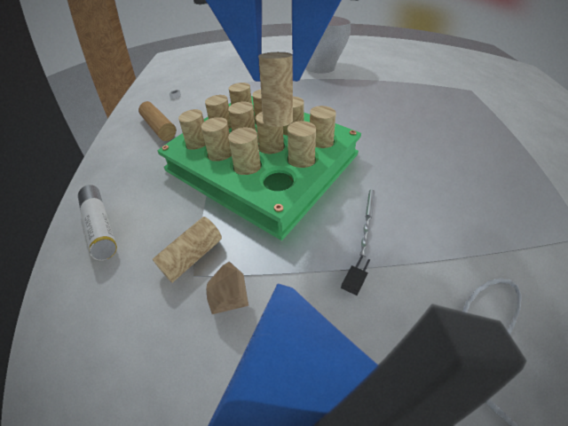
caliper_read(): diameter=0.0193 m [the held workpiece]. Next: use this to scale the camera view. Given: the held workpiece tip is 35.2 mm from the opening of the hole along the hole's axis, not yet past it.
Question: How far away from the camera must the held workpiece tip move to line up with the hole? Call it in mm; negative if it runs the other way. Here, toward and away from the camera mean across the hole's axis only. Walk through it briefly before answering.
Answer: Tip at (277, 120), hole at (278, 178)
Gap along the axis ≈ 35.2 mm
Pushed straight in, it lands at (280, 162)
Its miss has a component of 15.9 px farther from the camera
Scale that way ≈ 0.94 px/mm
Offset = 15.9 / 0.94 = 16.9 mm
So: -16.9
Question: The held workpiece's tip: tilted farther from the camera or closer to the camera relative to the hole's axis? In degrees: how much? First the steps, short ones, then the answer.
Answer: If it were straight, the held workpiece would be seen about 59° from end-on
It's seen about 65° from end-on
Its top leans 65 - 59 = 6° farther from the camera, so its tip points closer to the camera
So: closer, 6°
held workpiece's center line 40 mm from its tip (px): (275, 59)
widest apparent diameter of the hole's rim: 31 px
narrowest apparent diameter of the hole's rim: 21 px
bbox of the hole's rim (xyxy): [262, 167, 293, 189]
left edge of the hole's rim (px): (262, 179)
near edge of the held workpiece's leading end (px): (278, 126)
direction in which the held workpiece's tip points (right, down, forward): [0.02, 0.71, 0.70]
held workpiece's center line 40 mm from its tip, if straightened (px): (275, 61)
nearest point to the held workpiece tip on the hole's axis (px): (275, 134)
